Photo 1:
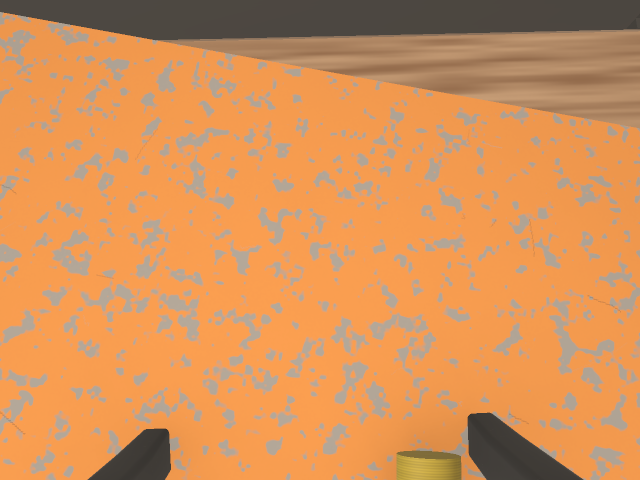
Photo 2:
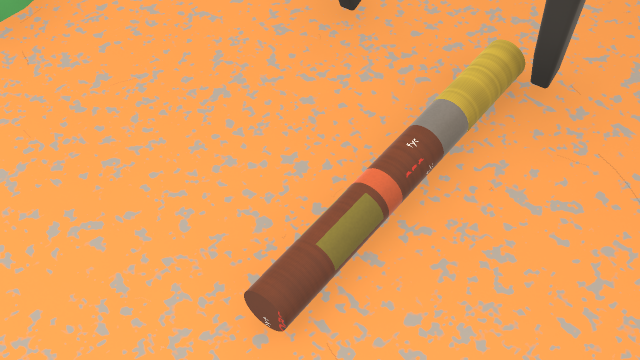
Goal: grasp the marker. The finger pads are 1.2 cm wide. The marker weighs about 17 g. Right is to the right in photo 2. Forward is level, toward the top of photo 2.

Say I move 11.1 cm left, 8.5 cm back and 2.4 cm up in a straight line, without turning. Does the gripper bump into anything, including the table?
Yes
